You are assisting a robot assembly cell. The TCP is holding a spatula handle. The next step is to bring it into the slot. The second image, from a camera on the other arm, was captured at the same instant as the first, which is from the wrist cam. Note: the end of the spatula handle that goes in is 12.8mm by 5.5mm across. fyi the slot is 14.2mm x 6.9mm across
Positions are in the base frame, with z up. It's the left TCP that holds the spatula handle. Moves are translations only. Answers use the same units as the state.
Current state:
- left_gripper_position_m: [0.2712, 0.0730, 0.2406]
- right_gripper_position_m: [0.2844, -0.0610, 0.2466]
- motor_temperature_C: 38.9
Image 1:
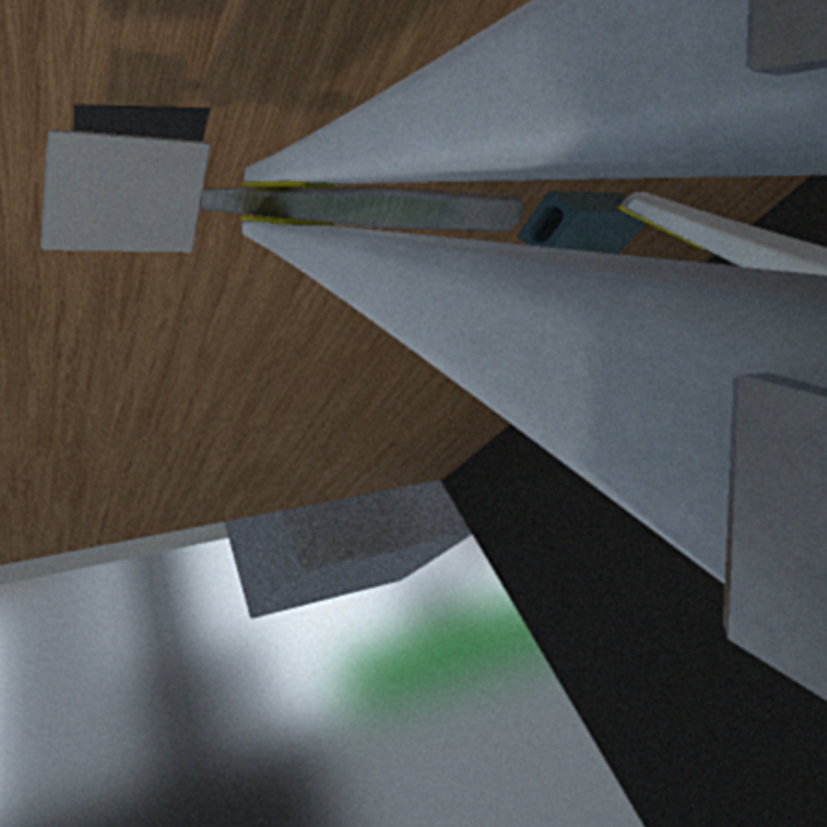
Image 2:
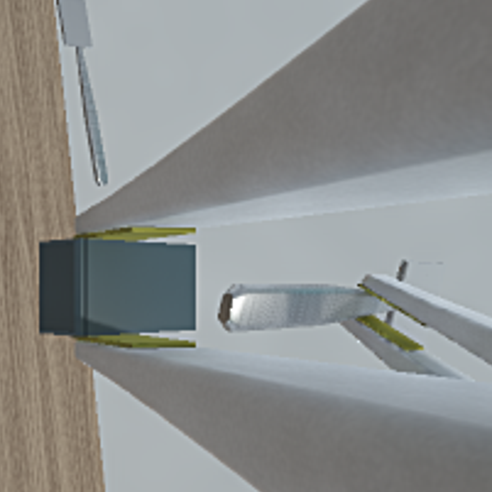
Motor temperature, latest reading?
38.9 C
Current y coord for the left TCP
0.0730
